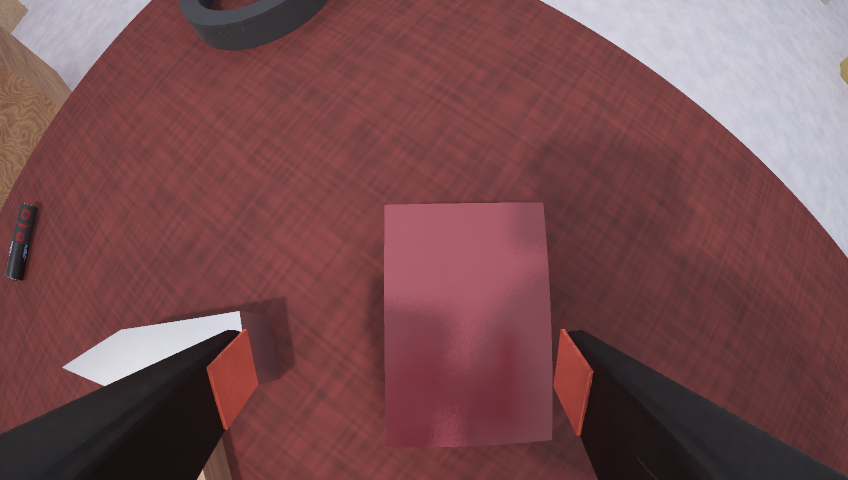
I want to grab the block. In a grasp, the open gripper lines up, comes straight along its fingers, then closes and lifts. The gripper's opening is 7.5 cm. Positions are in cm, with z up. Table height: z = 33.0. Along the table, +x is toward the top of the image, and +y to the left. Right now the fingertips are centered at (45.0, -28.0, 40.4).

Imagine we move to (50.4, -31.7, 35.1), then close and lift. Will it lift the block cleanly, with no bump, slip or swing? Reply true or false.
false

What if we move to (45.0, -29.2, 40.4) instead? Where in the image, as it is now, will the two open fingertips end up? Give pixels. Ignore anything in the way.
(297, 360) and (602, 355)

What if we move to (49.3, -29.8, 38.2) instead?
(347, 213) and (585, 211)
